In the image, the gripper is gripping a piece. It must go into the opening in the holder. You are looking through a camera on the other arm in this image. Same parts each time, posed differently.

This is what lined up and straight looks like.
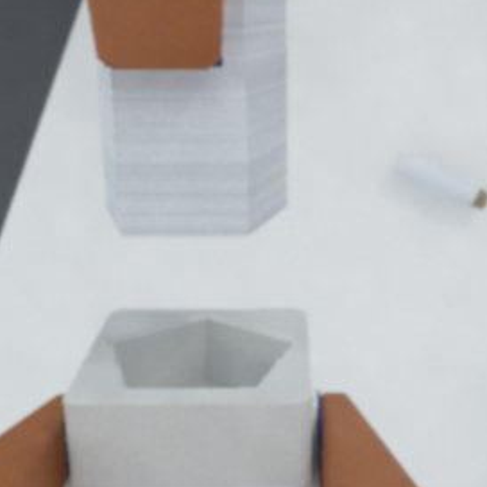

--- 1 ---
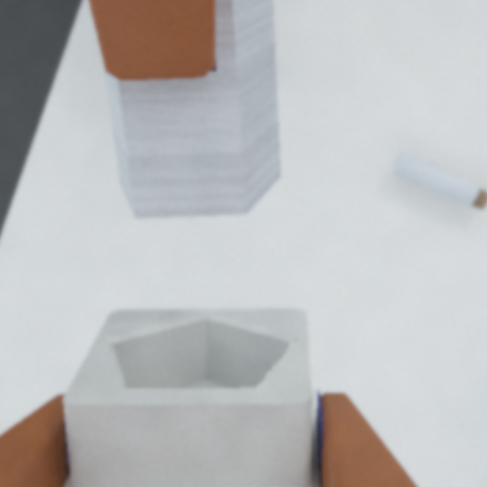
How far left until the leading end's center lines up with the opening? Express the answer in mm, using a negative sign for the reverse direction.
1.0
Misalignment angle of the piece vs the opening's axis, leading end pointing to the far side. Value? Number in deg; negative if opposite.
8
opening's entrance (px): x=199, y=350

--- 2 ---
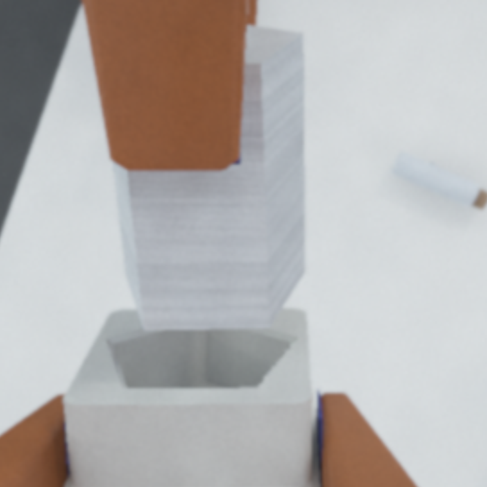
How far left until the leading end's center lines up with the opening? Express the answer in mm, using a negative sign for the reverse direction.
3.0
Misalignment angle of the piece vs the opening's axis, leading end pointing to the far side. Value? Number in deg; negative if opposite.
9
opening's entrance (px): x=199, y=350
